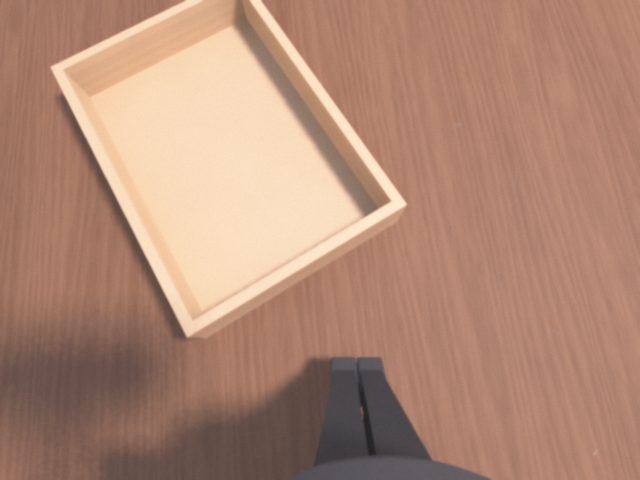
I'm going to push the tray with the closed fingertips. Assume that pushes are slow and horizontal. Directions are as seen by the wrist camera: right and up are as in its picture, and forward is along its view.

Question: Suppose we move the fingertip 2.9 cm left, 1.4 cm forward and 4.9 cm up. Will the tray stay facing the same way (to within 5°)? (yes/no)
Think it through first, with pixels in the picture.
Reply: The push goes from (355, 364) to (277, 227).
In the picture, it goes mostly up.
The center of mass is at (227, 150). Projected to the push's height, it's at (222, 140).
The push's line passes through the center of mass.
Pushing up, through the center of mass, slides it with almost no turn.
Answer: yes

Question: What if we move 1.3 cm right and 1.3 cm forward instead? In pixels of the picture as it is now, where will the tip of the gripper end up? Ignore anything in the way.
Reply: (384, 353)

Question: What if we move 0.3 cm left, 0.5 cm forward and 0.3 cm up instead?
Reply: (347, 352)

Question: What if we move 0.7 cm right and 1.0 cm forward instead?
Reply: (370, 356)
